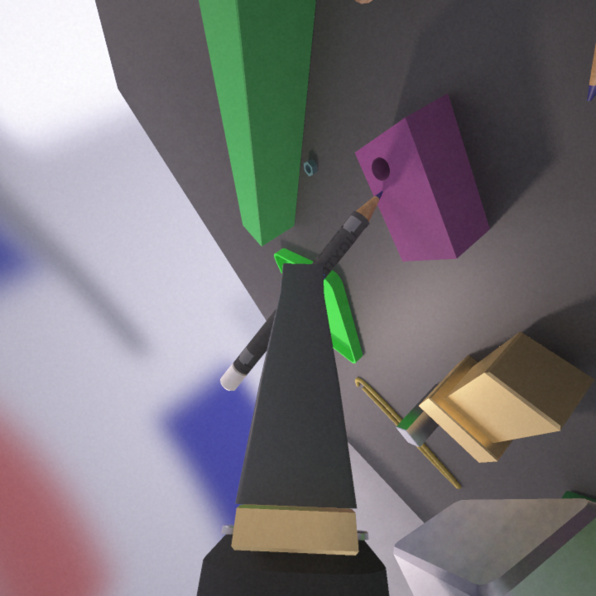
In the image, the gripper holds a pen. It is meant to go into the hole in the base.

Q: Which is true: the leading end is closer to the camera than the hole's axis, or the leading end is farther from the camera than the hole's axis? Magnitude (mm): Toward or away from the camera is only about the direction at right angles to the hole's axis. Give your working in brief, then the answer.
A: Leading end at (382, 191), hole at (380, 169)
Gap along the axis ≈ 0.4 mm
Pushed straight in, it lands at (382, 191)
Its miss has a component of 8.0 px farther from the camera
Scale that way ≈ 1.68 px/mm
Offset = 8.0 / 1.68 = 4.8 mm
=> 4.8 mm farther
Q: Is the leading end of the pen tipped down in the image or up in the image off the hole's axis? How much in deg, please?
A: 19° up
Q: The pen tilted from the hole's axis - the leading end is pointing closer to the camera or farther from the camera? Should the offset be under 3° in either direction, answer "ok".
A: closer
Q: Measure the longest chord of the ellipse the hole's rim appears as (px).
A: 24
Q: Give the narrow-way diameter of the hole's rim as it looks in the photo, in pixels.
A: 18
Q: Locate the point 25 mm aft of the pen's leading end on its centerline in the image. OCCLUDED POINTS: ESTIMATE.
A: (348, 234)
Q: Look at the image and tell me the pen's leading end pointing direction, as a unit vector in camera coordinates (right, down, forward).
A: [0.62, -0.77, -0.13]
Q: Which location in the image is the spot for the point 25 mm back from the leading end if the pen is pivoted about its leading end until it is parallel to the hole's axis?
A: (344, 217)
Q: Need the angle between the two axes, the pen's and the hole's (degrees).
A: 28
